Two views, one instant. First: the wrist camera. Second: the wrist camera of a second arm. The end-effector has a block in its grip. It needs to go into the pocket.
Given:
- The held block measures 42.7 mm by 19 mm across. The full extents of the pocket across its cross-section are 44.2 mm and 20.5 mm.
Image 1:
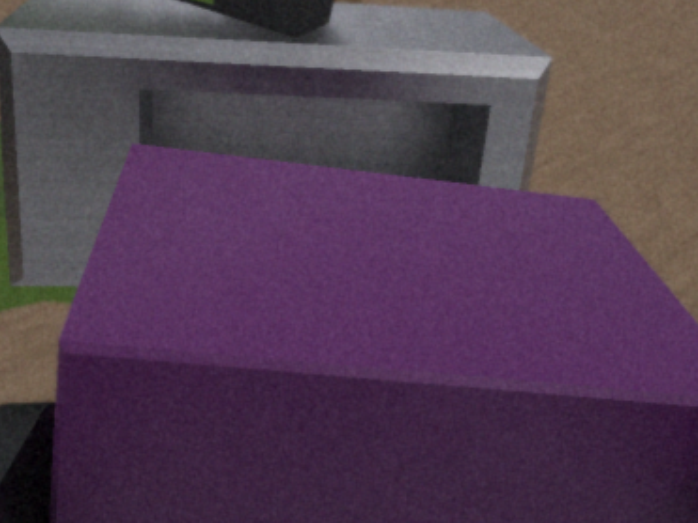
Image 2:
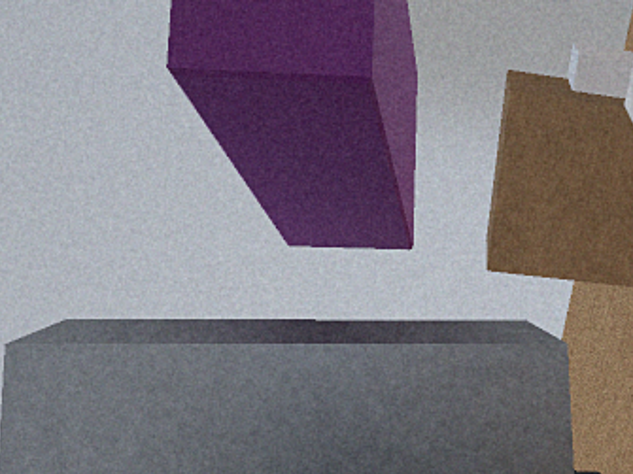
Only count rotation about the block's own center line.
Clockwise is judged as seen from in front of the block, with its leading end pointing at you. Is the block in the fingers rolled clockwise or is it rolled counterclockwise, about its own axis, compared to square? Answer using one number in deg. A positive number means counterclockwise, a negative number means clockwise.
11
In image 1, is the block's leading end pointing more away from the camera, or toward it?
Away
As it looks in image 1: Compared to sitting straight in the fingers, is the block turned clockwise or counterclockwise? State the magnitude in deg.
Clockwise, 11 deg
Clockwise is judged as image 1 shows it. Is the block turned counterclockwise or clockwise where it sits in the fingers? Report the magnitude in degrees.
Clockwise, 11 deg
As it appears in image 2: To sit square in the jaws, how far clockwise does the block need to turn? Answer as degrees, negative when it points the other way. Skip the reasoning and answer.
11
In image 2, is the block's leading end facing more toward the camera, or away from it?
Toward
